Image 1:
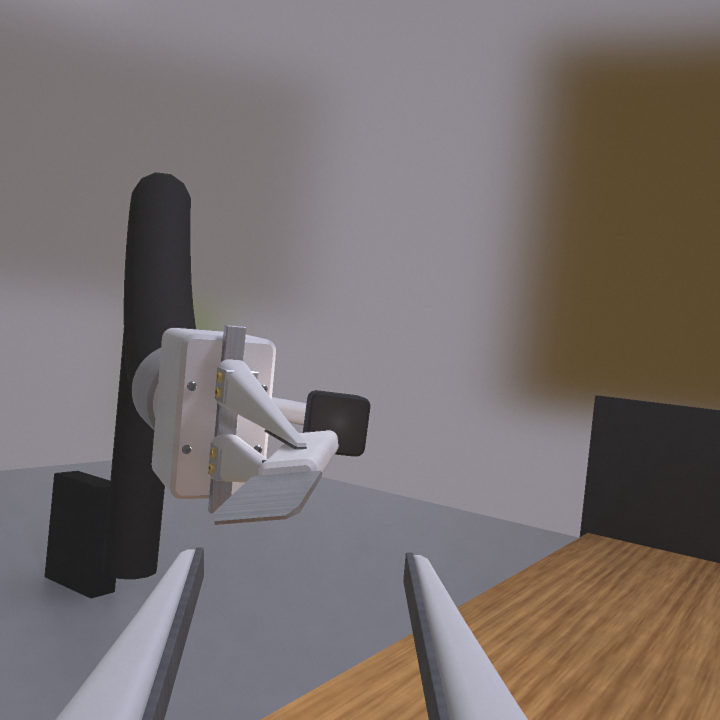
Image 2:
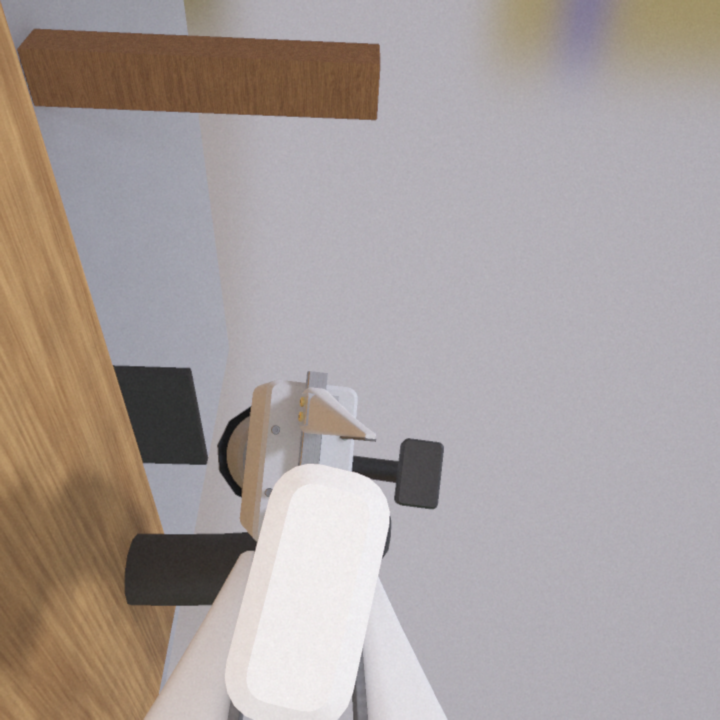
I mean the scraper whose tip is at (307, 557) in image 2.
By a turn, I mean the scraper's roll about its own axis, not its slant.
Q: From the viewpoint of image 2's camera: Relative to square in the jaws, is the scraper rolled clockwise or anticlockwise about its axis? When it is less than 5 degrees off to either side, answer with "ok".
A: clockwise

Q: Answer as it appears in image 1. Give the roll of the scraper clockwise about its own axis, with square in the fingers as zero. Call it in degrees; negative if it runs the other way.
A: -12

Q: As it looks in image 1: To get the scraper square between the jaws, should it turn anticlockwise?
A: no
